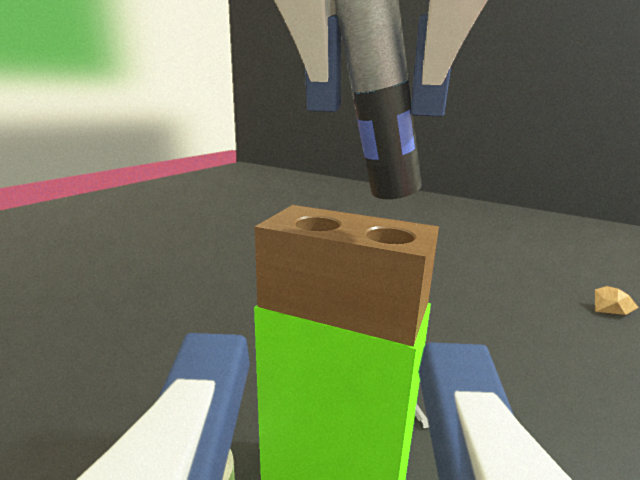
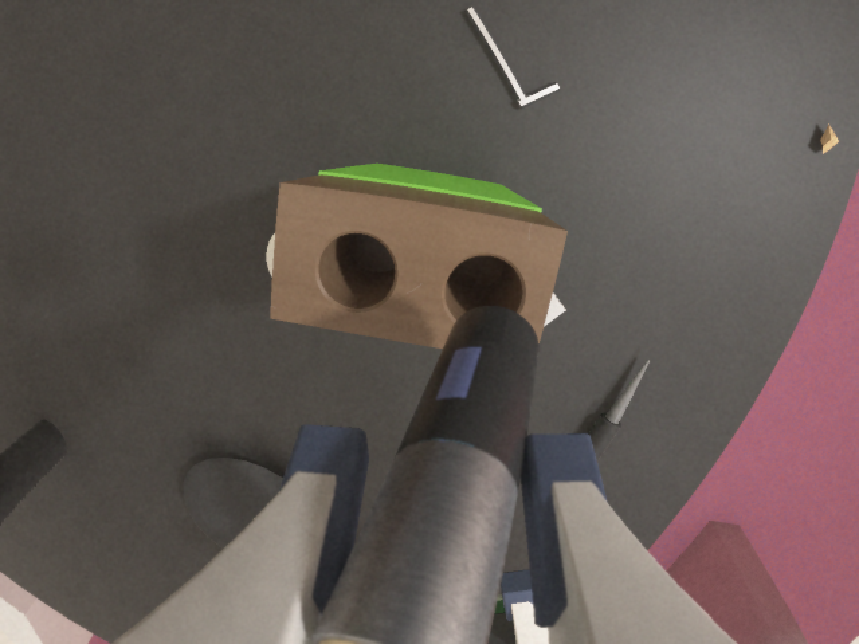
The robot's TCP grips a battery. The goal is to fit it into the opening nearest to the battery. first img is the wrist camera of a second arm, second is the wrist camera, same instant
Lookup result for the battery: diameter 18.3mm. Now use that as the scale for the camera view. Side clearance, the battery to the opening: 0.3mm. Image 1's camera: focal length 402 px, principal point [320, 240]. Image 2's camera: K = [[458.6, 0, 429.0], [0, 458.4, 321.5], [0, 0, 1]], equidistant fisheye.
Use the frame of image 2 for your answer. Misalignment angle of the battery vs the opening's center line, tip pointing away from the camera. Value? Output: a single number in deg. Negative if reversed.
-7

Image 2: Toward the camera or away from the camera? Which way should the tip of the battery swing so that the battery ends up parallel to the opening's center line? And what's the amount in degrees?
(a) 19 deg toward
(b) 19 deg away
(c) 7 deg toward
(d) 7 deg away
d

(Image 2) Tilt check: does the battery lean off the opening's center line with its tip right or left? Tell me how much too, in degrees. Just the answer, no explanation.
15 deg right

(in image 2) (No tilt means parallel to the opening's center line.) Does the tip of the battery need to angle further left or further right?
Further left

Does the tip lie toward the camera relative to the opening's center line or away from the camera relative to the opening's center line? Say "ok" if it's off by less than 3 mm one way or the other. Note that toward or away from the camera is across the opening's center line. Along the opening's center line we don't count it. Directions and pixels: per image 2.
Away

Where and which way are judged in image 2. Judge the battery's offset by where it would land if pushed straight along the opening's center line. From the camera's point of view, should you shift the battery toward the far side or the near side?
The near side

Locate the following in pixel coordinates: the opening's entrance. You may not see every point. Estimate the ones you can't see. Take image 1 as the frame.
[390, 234]

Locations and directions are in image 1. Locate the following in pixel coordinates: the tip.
[396, 189]

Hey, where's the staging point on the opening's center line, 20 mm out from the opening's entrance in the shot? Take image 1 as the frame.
[394, 184]

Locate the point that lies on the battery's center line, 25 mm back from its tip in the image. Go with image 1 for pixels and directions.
[385, 121]

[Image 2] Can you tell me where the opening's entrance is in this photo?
[484, 294]

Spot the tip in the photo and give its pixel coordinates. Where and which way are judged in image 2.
[493, 344]

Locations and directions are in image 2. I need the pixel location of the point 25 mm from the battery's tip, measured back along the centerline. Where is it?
[470, 429]

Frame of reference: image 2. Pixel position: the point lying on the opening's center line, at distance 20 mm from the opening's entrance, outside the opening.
[491, 324]

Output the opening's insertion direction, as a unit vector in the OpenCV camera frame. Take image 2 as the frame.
[0.04, -0.35, 0.93]

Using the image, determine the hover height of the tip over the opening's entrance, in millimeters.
19.5

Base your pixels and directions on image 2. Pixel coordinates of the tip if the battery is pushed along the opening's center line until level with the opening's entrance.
[486, 312]

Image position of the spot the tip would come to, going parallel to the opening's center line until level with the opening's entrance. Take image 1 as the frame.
[391, 238]

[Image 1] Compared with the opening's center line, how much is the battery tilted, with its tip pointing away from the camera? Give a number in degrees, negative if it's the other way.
10

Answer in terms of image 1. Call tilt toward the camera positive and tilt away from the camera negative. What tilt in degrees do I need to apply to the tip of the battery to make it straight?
+10°
